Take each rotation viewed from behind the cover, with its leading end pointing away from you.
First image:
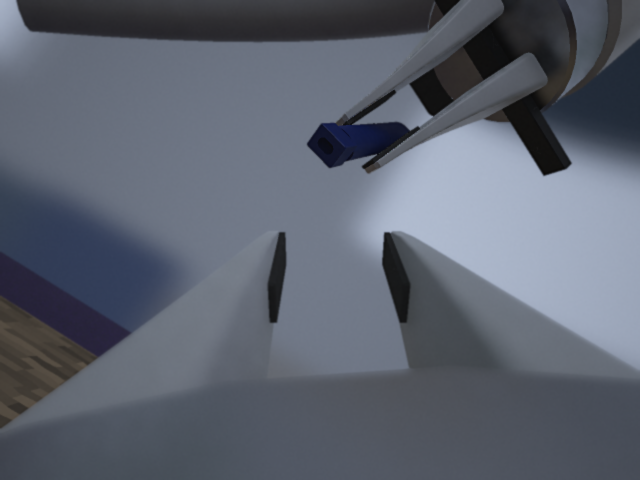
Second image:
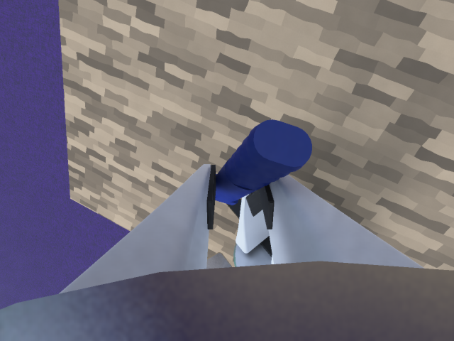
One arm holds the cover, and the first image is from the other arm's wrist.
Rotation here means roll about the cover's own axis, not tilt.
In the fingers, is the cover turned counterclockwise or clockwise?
Clockwise

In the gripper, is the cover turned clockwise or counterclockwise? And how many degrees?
15.4° clockwise
